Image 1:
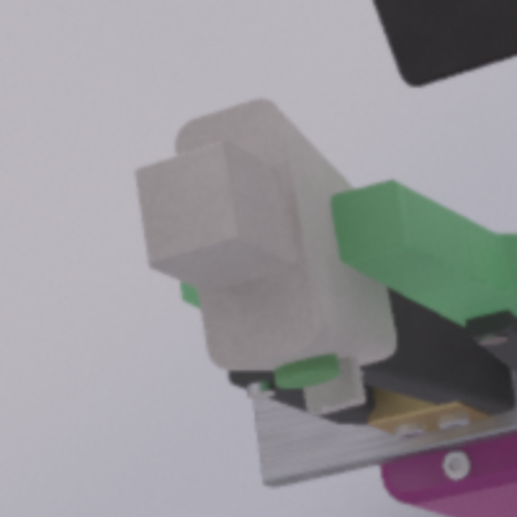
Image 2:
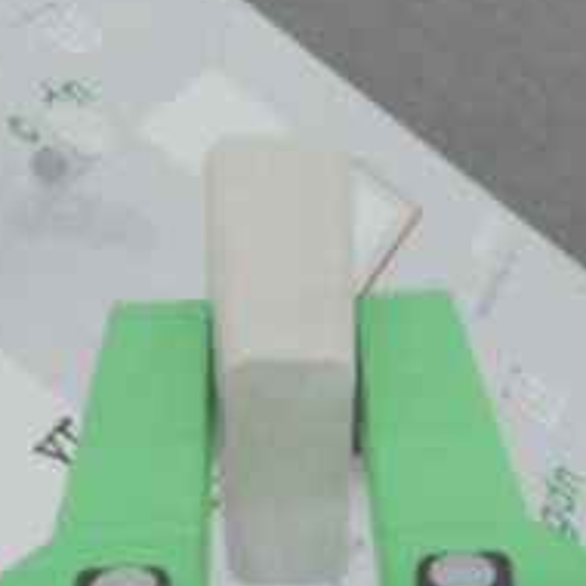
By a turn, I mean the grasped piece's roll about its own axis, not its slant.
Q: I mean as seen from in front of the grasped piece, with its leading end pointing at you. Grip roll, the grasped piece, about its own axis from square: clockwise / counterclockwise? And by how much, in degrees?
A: 3 deg counterclockwise
